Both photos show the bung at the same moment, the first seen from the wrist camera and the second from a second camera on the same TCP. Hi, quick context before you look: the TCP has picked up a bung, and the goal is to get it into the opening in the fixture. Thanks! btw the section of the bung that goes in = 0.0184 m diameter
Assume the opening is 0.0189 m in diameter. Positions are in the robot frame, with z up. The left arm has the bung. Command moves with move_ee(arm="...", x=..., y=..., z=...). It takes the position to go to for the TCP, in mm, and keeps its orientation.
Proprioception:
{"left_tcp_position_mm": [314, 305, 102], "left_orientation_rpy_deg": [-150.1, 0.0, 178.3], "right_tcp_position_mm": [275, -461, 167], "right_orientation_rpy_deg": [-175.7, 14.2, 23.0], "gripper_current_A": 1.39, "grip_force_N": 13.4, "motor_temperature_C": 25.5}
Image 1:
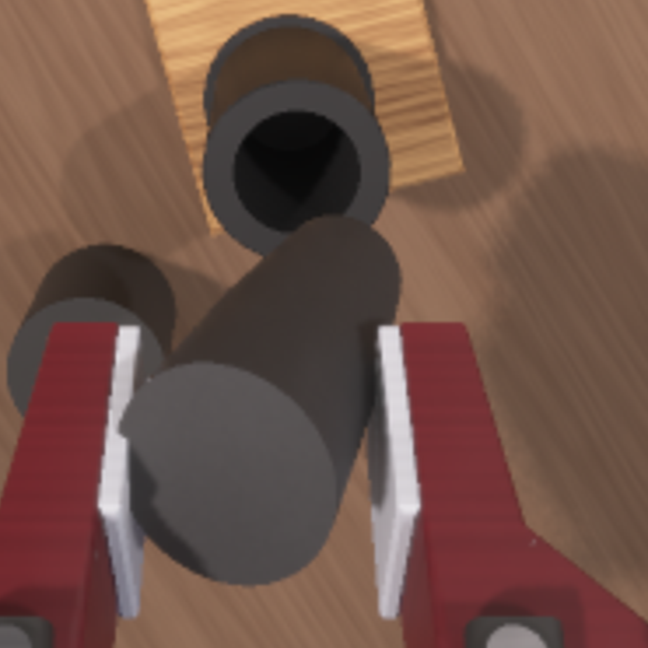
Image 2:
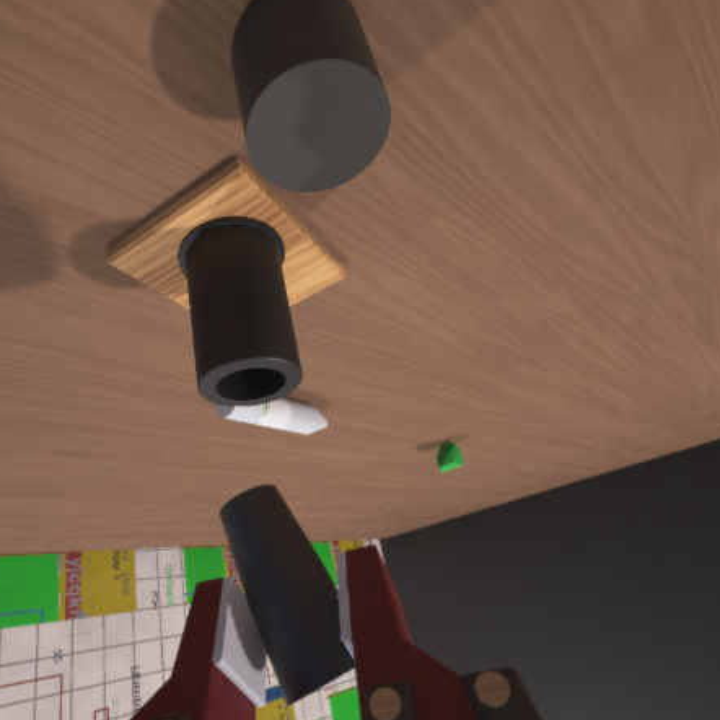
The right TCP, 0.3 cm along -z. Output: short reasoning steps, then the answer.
Now at [275, -461, 167]
Move by [0, 0, -3]
x: 275 + 0 = 275
y: -461 + 0 = -461
z: 167 - 3 = 164
=> move_ee(arm="right", x=275, y=-461, z=164)
